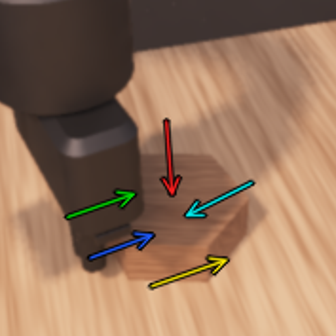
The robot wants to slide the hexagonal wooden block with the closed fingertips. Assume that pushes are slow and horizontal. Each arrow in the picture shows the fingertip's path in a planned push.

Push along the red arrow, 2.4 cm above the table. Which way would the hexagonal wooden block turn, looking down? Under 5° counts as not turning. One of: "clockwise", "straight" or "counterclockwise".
straight
